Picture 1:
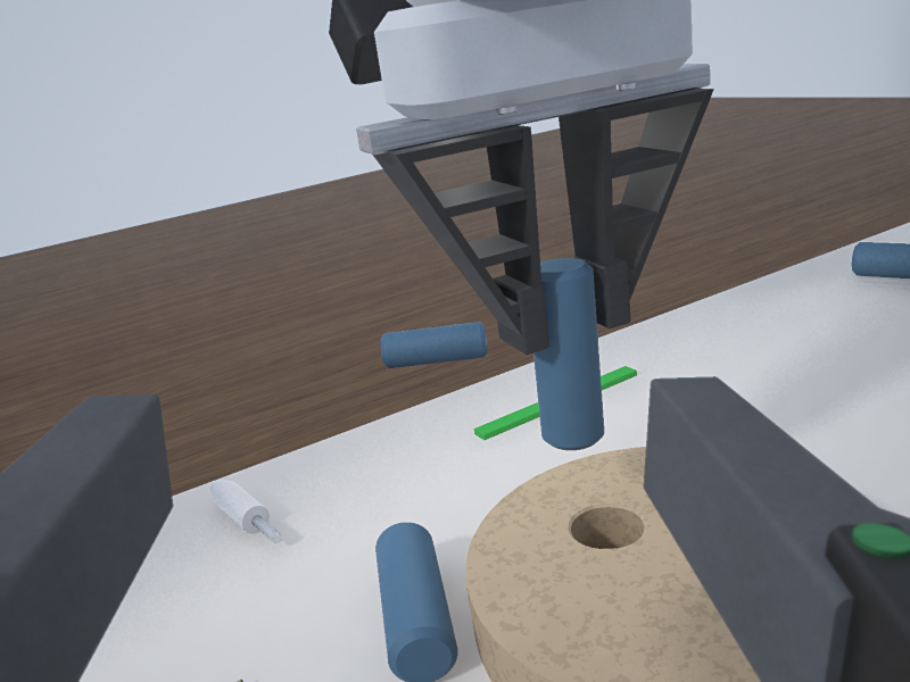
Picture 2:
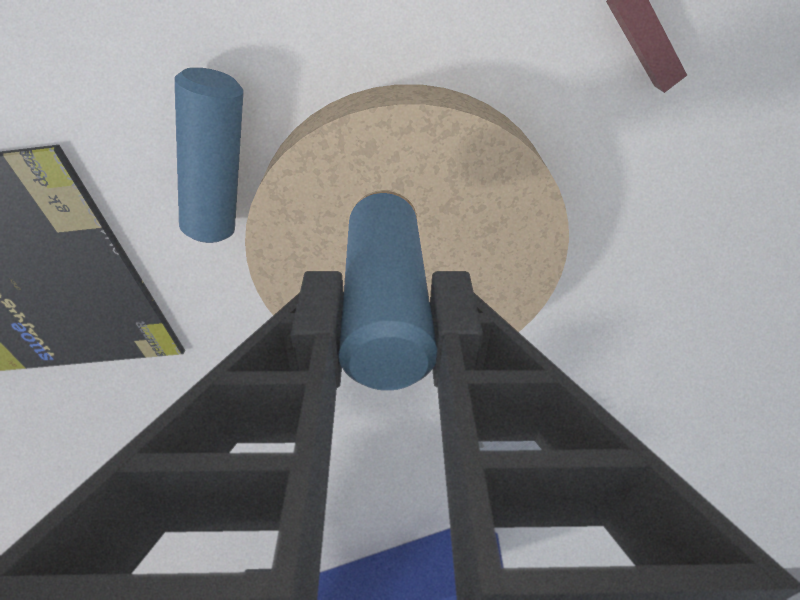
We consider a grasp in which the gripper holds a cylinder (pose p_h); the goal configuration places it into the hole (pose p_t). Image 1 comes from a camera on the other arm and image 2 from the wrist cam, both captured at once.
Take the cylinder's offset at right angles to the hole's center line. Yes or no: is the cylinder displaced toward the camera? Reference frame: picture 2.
Yes
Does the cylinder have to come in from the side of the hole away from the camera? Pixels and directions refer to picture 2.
No
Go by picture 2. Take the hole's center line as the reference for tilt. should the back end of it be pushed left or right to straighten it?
left
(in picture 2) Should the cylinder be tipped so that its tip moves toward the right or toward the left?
Its tip should move toward the right.
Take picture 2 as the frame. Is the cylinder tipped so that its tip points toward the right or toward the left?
Its tip points toward the left.
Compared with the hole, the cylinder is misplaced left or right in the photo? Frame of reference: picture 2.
Left
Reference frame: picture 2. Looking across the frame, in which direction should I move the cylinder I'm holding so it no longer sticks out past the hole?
To the right.
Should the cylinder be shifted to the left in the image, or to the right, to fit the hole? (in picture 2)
It should be shifted to the right.
